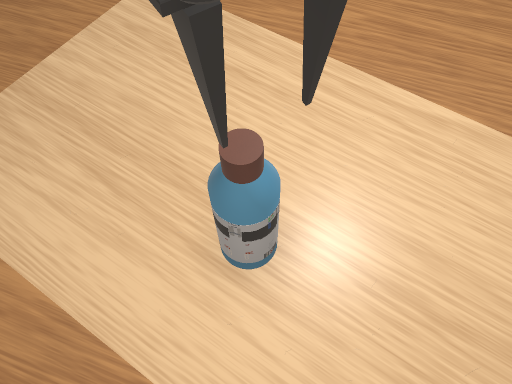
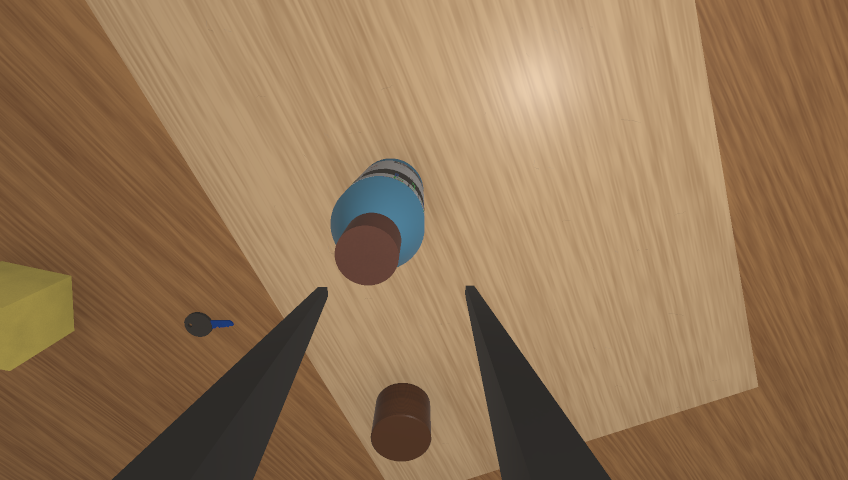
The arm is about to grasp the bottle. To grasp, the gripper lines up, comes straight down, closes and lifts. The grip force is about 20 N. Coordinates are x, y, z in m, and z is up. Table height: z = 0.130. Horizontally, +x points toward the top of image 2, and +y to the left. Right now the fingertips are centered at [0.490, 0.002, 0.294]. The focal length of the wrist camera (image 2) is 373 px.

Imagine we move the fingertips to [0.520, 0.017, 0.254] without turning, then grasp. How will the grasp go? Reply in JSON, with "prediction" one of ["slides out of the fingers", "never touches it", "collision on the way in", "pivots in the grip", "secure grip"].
{"prediction": "never touches it"}

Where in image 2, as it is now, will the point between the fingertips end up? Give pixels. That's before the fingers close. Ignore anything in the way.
[369, 193]

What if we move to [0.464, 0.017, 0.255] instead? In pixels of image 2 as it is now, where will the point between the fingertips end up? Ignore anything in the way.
[374, 302]

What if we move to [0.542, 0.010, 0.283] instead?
[374, 153]

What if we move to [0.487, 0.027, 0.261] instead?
[348, 265]

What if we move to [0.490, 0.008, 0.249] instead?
[391, 250]
